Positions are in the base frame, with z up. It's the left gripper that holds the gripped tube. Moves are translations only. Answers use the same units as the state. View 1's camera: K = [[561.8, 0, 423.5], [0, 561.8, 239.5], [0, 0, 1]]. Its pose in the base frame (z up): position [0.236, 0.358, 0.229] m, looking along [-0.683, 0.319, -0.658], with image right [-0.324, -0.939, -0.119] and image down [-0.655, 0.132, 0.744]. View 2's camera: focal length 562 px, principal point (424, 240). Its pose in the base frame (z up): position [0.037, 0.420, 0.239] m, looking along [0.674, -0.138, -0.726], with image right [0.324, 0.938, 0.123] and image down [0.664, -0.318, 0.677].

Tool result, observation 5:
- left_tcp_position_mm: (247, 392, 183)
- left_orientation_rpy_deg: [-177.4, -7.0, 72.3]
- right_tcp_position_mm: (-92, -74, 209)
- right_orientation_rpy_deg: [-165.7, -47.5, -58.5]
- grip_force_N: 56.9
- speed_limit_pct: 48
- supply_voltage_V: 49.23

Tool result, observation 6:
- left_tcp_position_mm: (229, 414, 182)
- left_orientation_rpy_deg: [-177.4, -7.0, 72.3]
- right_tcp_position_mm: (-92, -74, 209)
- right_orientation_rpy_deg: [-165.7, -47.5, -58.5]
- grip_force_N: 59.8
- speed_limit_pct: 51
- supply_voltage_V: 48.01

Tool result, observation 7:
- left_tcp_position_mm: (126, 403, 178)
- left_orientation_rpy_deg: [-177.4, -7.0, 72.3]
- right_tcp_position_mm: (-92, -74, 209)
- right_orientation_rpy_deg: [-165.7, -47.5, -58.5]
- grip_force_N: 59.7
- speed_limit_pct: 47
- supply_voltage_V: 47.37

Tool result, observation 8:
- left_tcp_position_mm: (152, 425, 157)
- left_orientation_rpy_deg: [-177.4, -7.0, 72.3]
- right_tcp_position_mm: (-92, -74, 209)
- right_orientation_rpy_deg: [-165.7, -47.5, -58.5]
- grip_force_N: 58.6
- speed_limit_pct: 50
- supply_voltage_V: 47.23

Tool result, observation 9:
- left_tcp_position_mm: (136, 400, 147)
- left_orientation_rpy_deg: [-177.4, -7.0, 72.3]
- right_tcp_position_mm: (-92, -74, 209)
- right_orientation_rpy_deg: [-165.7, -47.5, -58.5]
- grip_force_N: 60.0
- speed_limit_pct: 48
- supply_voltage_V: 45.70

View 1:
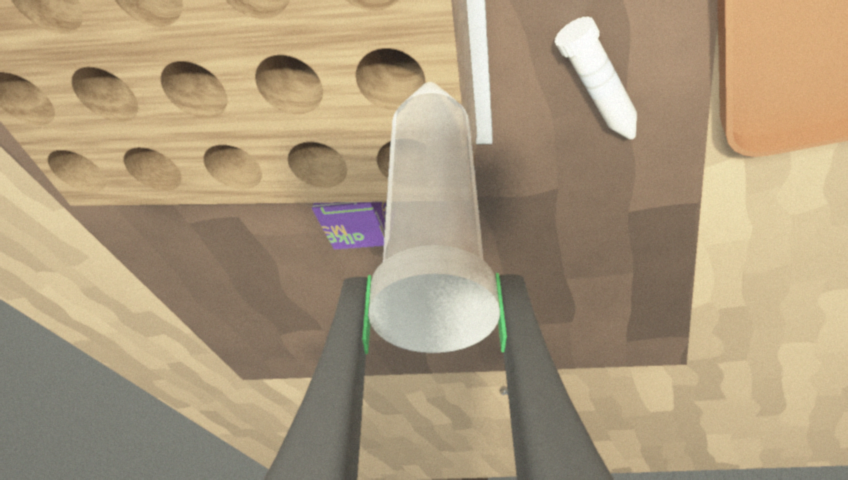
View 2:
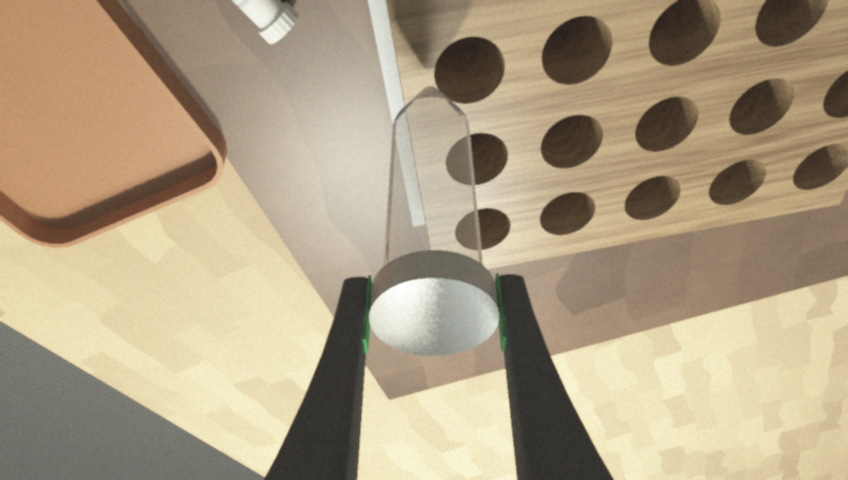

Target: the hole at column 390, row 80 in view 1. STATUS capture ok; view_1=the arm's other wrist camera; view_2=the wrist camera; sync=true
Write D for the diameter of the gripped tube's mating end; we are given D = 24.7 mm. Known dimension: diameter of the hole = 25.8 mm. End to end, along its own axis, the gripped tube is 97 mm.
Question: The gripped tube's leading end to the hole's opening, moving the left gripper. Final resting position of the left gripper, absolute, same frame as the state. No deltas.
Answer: (138, 416, 138)
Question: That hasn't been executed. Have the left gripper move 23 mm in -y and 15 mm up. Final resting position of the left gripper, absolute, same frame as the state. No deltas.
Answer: (136, 377, 162)
